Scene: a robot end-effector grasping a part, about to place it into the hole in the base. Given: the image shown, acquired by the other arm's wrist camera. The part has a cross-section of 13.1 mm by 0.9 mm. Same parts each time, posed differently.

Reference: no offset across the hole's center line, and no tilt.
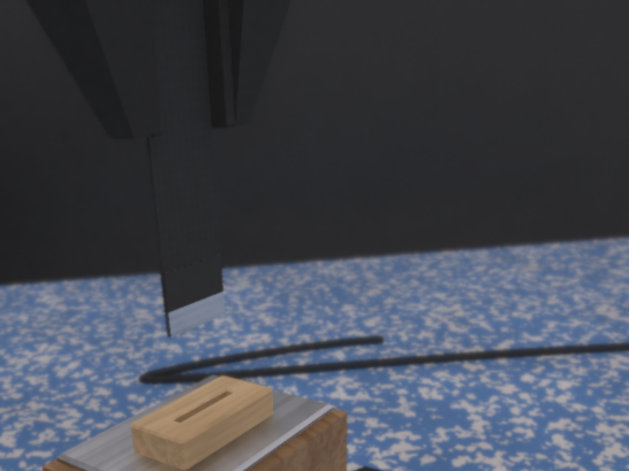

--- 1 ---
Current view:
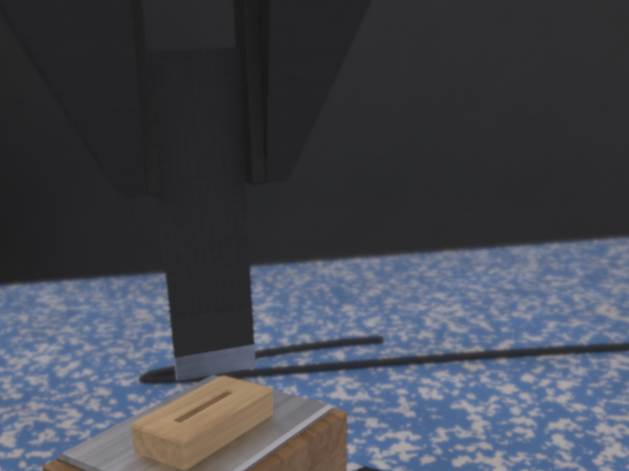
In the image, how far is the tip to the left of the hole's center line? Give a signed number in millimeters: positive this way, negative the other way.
-2.4
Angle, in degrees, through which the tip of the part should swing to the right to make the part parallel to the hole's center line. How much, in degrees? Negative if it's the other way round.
0
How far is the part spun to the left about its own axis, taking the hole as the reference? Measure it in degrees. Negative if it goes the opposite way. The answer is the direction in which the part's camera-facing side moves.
+34
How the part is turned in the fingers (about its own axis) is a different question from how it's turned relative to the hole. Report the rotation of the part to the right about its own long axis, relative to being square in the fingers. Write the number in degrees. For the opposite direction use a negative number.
0
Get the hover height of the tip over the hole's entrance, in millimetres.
6.6 mm

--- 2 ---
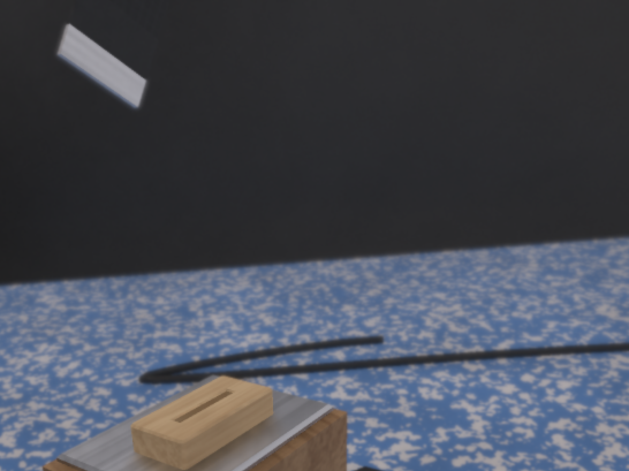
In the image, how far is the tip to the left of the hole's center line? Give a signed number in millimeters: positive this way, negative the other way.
+10.3
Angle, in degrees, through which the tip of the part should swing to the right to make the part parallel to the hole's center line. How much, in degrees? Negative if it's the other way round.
+23
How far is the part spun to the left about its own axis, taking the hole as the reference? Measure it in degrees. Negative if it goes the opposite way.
+8
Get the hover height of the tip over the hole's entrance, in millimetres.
49.7 mm

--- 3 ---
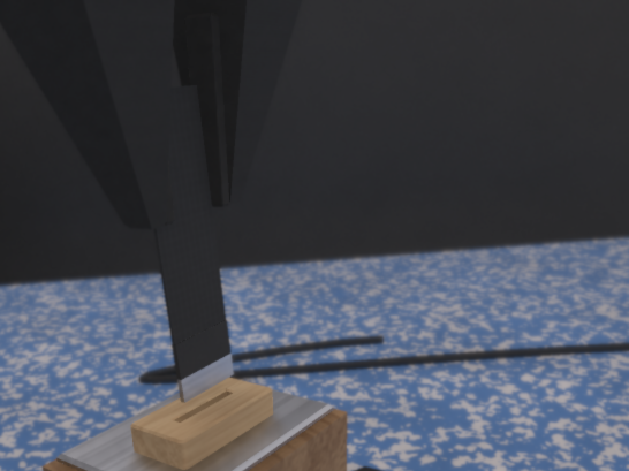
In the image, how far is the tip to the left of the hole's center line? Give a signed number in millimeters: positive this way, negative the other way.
-0.9
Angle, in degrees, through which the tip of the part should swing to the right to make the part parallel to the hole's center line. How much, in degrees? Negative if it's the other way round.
-3
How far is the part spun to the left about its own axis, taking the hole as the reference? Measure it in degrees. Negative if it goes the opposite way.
-1
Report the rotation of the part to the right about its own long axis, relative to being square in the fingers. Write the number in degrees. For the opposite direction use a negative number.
-7
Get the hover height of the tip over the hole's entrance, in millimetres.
2.3 mm

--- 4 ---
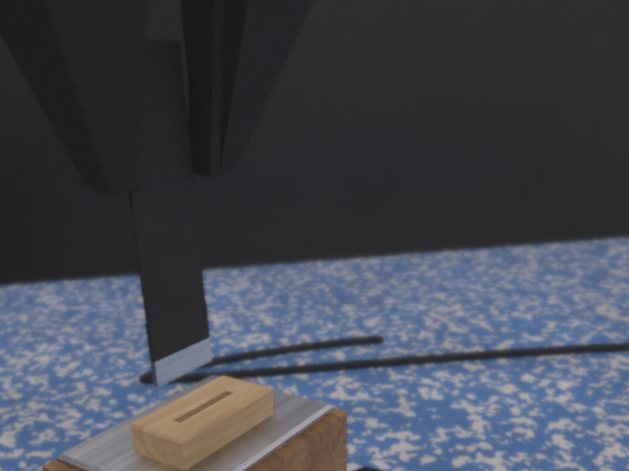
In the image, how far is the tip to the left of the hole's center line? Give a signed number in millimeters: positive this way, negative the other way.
+2.8
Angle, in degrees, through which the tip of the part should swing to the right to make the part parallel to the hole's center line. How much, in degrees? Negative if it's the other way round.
-1
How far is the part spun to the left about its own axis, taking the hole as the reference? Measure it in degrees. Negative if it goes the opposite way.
-2
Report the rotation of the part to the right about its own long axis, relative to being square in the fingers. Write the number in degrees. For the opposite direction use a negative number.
+4
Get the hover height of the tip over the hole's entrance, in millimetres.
8.1 mm

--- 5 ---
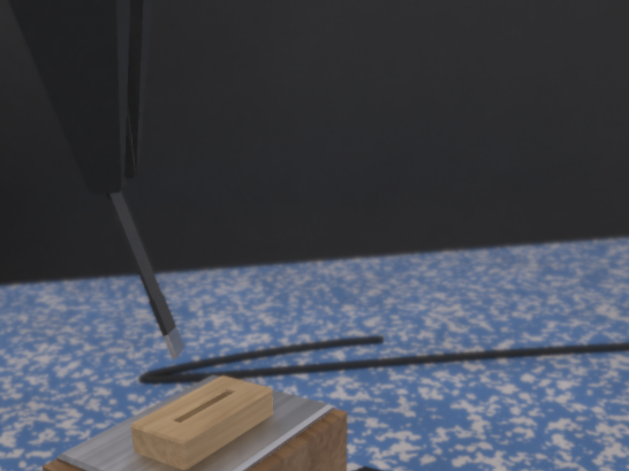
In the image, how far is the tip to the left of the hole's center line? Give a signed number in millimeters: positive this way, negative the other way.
+3.4
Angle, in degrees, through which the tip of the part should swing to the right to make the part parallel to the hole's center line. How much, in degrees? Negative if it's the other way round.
-16
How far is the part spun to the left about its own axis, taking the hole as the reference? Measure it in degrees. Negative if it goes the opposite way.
-40
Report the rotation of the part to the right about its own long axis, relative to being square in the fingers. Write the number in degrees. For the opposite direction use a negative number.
+2
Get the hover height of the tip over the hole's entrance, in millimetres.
8.3 mm

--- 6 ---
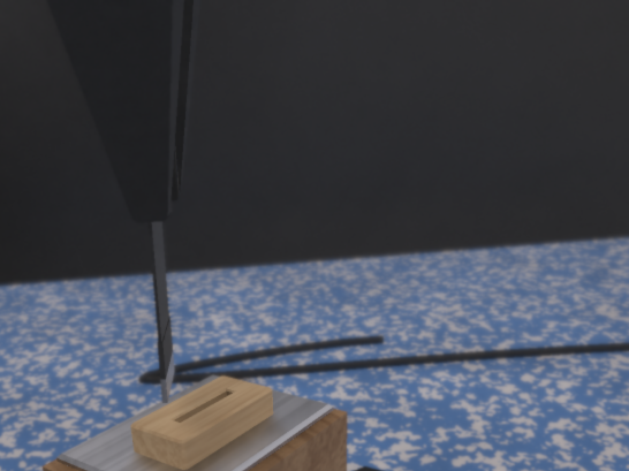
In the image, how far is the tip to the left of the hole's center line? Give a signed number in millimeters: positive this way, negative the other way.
+5.6
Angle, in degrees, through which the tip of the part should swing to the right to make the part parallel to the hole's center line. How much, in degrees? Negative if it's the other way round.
+2
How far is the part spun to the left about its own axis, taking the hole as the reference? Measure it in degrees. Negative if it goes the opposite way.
-38
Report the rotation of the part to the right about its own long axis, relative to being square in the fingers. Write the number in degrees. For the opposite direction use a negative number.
0
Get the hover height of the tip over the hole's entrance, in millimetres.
3.9 mm
